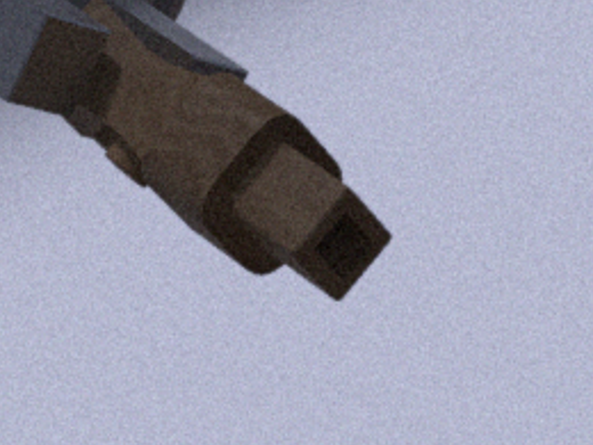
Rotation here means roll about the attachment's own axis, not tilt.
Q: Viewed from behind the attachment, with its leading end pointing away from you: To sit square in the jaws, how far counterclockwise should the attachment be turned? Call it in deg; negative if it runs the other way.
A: -21.3
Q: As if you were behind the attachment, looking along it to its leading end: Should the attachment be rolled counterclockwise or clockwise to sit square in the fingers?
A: clockwise
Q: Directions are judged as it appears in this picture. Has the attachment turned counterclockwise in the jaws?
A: no
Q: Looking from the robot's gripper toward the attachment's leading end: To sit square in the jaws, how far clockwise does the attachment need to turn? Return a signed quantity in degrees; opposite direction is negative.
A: 21.3
